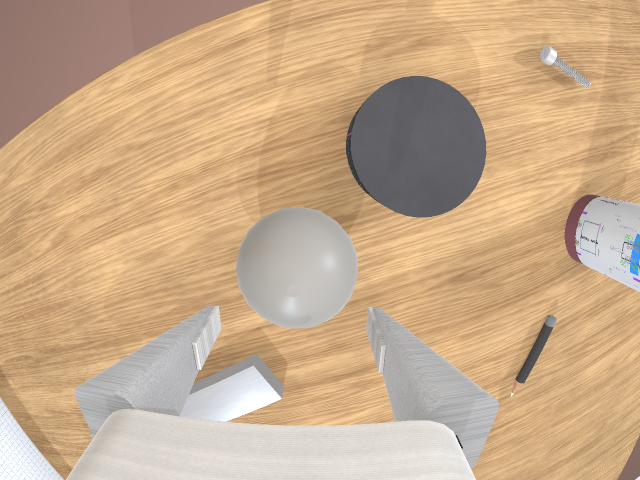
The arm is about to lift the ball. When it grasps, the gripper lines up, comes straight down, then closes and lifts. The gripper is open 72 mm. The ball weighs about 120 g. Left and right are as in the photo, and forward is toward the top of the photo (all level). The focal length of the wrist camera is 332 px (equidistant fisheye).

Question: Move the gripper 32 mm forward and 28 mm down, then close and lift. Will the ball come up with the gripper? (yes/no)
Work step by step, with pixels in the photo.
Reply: Open fingertips: (227, 241) and (360, 241)
Their height above the table: 52 mm
Way in: clear.
The fingers overlap it by 18 mm from their tips.
They meet a corner or a slope.
That's too steep for friction to hold.
Answer: no
